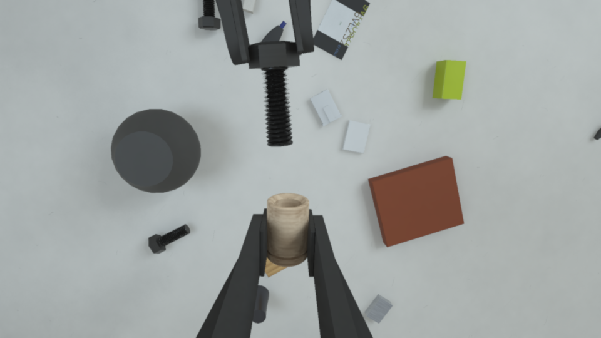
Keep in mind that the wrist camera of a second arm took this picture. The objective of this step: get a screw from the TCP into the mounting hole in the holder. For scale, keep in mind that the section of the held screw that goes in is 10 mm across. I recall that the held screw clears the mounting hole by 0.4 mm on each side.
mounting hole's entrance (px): (288, 200)
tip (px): (280, 144)
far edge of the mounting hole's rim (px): (288, 195)
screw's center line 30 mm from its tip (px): (274, 60)
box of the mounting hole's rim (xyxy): [274, 195, 301, 205]
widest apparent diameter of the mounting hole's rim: 28 px
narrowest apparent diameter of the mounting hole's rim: 10 px
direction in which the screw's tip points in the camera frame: [0.06, 0.97, 0.23]
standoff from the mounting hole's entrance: 21.8 mm
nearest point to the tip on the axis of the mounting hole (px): (289, 145)
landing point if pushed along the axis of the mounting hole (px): (279, 199)
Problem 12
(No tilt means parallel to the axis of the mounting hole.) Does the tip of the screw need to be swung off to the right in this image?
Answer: No.
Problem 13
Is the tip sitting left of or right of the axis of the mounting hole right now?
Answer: left
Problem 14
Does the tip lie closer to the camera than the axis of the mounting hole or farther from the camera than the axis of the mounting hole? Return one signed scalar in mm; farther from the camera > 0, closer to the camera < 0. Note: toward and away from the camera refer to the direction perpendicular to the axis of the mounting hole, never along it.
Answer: 0.4
